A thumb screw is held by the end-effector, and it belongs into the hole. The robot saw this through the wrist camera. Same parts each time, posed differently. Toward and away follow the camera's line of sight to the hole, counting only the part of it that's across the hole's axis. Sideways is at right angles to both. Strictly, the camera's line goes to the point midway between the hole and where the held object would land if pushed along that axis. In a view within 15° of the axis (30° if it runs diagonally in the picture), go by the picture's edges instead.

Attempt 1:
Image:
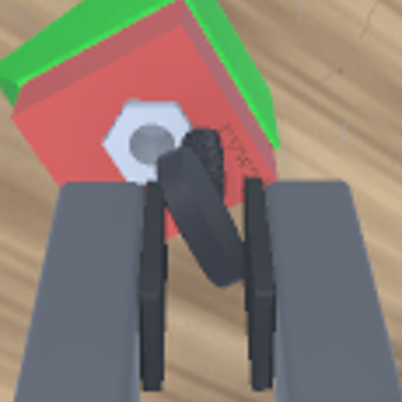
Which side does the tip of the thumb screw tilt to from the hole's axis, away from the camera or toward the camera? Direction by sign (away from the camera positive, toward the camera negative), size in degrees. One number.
0
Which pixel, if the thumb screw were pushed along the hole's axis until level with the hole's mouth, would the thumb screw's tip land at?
(201, 144)

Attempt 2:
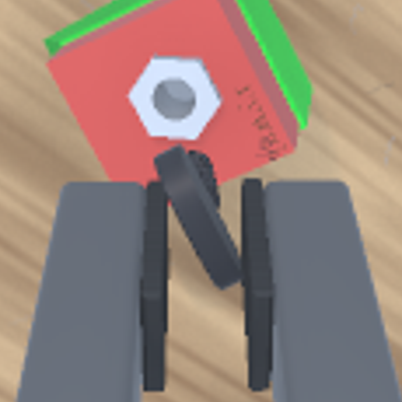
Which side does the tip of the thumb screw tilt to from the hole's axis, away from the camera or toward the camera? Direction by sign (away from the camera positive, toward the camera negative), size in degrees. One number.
9
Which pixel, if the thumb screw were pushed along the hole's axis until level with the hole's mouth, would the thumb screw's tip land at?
(201, 149)

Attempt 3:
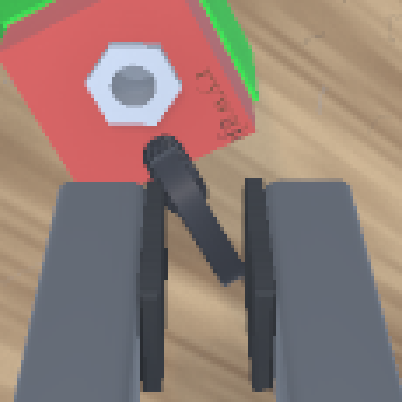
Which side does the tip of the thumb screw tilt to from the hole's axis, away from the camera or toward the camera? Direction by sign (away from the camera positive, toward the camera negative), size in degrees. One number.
4
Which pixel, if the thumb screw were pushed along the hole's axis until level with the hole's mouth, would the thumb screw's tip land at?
(163, 132)

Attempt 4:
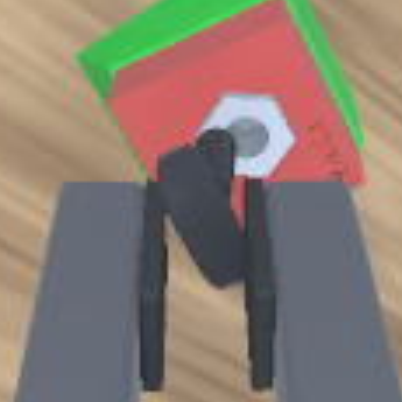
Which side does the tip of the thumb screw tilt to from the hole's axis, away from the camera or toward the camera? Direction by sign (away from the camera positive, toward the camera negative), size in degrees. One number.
0
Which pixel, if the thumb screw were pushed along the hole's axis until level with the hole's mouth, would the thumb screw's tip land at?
(216, 140)

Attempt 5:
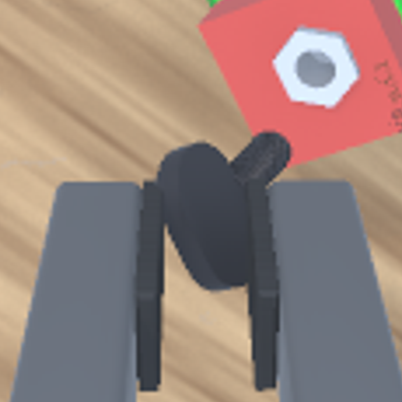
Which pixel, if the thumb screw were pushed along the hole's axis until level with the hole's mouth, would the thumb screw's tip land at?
(310, 77)

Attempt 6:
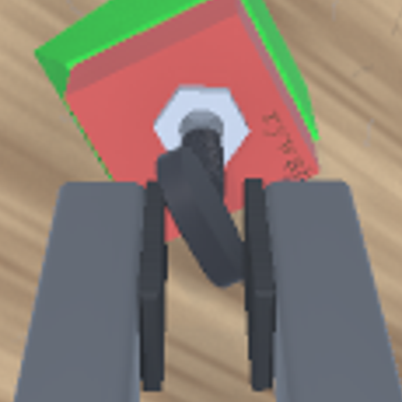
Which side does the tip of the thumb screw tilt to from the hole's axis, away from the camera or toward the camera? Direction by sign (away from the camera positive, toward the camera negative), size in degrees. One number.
0
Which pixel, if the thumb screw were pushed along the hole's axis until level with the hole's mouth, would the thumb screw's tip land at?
(201, 129)

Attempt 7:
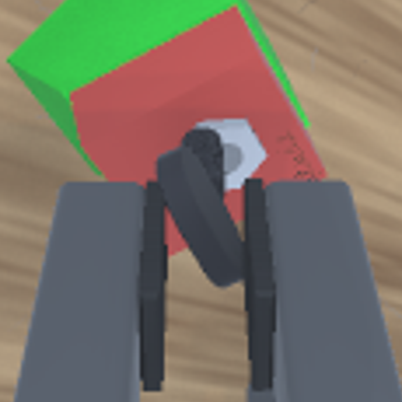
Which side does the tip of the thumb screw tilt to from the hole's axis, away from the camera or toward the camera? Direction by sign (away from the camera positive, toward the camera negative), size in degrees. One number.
19
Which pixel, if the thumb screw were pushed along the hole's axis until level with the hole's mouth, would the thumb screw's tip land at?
(200, 140)

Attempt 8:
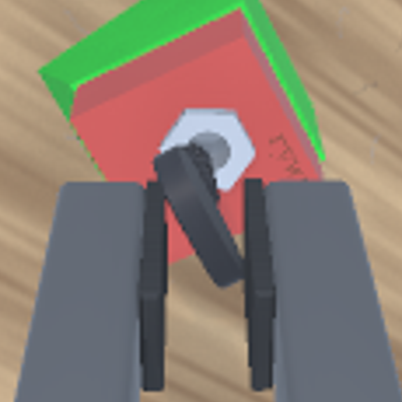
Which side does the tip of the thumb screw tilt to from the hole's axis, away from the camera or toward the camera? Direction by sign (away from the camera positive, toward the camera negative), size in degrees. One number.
8
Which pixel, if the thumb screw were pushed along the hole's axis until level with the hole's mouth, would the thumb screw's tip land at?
(190, 154)
